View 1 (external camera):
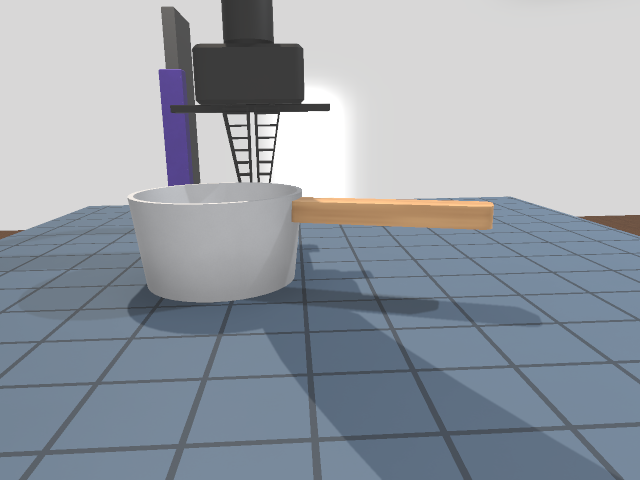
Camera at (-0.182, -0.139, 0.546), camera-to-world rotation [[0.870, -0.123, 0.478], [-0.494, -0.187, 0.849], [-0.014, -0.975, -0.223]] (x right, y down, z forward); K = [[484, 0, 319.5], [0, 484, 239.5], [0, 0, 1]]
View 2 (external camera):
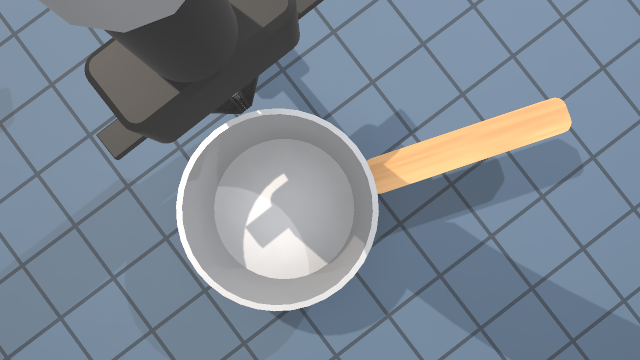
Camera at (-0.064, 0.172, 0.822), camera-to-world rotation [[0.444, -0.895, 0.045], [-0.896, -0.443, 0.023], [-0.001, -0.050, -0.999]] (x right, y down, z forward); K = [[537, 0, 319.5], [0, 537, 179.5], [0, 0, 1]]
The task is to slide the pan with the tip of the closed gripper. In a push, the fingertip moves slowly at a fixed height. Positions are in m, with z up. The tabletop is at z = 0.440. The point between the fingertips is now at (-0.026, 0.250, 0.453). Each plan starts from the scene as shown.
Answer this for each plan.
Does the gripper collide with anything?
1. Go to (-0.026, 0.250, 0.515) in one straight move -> No.
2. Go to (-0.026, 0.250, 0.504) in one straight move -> No.
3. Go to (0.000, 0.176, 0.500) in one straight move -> Yes.
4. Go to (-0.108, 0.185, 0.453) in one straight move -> Yes.
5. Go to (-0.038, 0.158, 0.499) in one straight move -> Yes.
